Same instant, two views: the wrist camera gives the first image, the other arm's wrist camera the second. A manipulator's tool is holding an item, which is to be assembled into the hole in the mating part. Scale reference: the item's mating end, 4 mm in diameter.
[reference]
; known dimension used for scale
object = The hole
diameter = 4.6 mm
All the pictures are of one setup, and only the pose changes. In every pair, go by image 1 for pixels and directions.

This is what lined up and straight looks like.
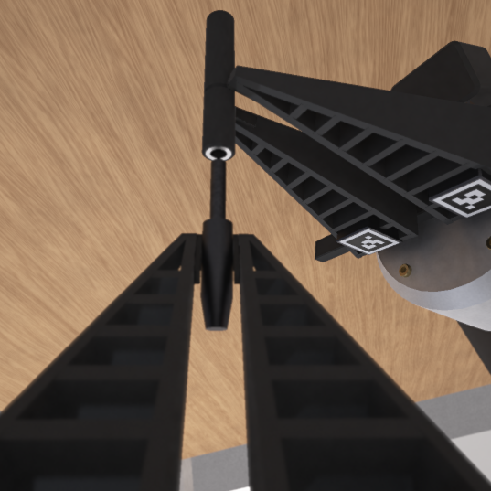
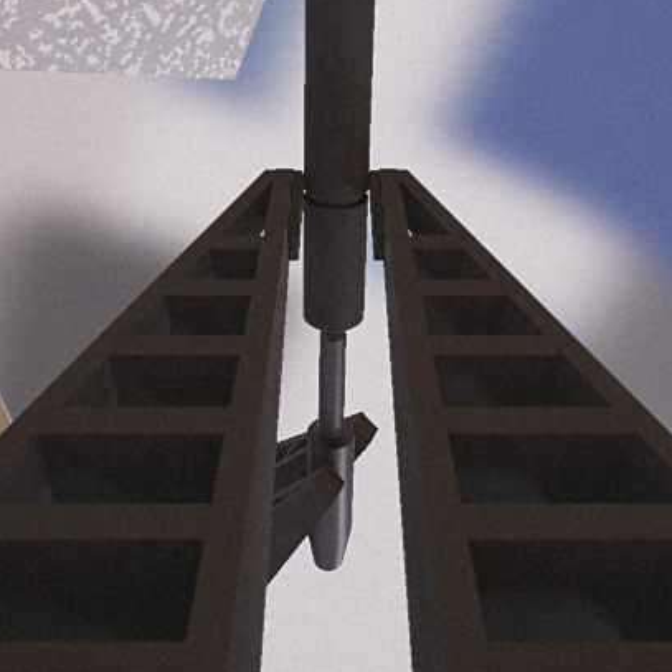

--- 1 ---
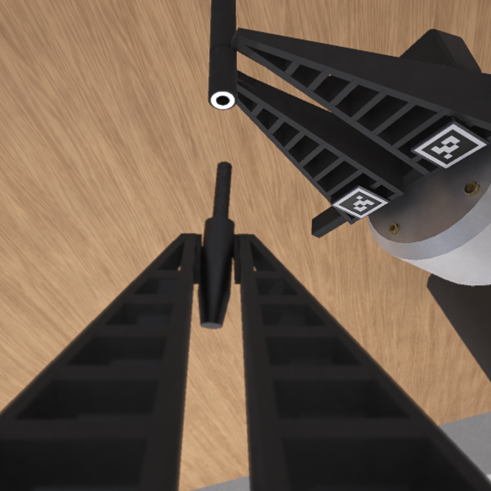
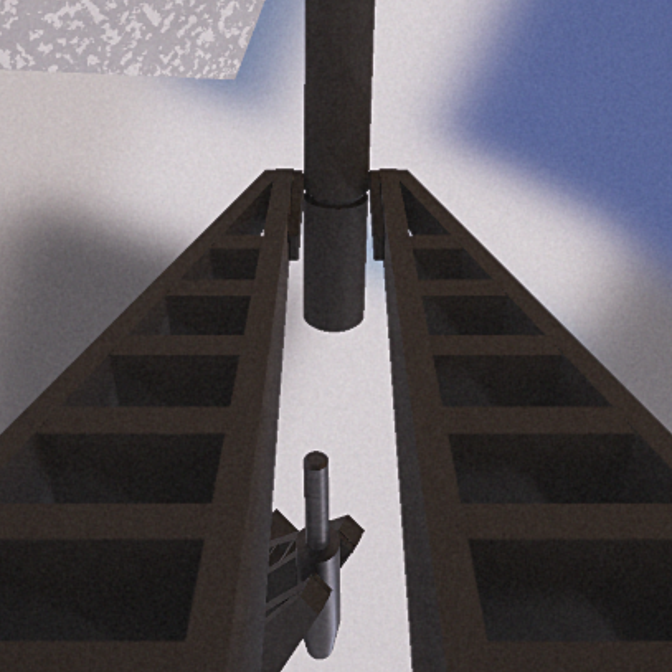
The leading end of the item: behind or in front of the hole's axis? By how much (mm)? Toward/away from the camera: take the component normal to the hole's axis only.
2.2 mm in front
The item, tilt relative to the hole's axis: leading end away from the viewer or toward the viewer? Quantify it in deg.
0 degrees
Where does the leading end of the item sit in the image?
(224, 164)
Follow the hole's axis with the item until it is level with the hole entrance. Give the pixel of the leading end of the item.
(225, 95)
